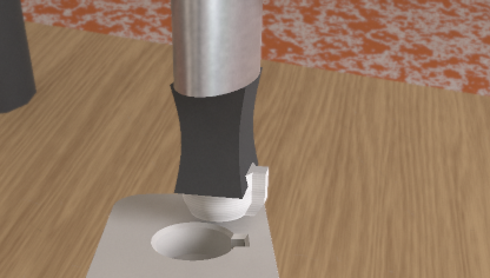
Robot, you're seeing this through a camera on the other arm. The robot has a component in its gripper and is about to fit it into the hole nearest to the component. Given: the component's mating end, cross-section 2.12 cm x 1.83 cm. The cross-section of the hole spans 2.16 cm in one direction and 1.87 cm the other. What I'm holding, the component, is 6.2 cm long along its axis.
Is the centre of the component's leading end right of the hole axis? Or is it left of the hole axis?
right
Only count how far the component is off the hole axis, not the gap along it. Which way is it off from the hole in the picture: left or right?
Right
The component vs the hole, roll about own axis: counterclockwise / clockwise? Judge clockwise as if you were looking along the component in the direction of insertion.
clockwise
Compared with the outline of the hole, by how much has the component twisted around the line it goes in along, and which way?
Clockwise, 13°.
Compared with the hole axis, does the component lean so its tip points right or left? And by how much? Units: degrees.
0°
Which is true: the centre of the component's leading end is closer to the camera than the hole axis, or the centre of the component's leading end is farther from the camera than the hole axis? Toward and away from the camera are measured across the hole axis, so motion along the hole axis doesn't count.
farther
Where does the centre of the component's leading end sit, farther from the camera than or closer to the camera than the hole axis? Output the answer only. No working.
farther
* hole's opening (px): [194, 240]
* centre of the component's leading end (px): [218, 209]
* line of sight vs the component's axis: 66°
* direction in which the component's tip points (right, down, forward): [0.00, 0.86, 0.51]
